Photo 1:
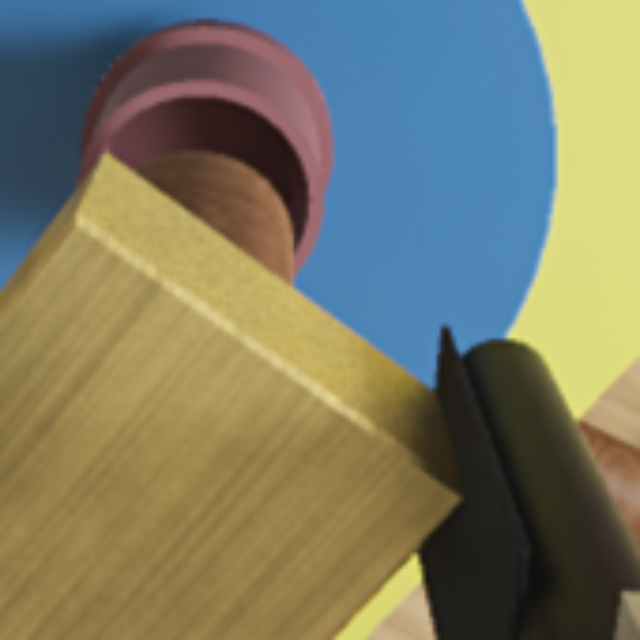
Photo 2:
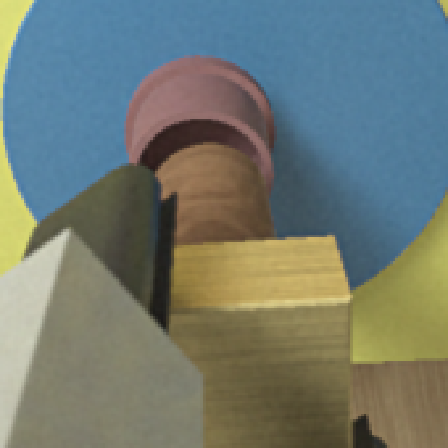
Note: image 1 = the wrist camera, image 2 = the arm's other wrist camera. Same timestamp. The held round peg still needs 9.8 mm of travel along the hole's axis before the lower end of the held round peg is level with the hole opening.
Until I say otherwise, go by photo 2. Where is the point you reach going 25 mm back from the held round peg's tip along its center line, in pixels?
[213, 274]
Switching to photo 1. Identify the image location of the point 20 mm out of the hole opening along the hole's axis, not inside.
[190, 264]
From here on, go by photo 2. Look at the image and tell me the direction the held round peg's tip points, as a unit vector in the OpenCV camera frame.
[-0.02, -0.34, 0.94]
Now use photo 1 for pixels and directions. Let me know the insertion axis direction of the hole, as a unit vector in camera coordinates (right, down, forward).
[0.02, -0.31, 0.95]
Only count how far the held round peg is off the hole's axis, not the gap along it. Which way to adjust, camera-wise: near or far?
Near.
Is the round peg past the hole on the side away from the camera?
Yes
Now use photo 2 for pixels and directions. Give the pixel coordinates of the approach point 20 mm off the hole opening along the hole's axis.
[200, 230]
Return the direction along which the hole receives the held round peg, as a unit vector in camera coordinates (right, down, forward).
[-0.01, -0.33, 0.95]
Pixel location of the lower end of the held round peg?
[208, 197]
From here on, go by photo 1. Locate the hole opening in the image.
[199, 201]
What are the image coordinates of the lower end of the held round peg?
[194, 246]
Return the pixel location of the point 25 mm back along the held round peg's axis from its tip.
[173, 341]
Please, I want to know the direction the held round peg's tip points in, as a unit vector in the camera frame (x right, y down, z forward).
[0.05, -0.31, 0.95]
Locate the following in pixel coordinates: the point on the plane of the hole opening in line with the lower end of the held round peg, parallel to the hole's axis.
[198, 216]
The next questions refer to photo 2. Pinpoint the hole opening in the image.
[200, 177]
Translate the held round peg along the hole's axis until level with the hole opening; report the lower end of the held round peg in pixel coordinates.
[208, 173]
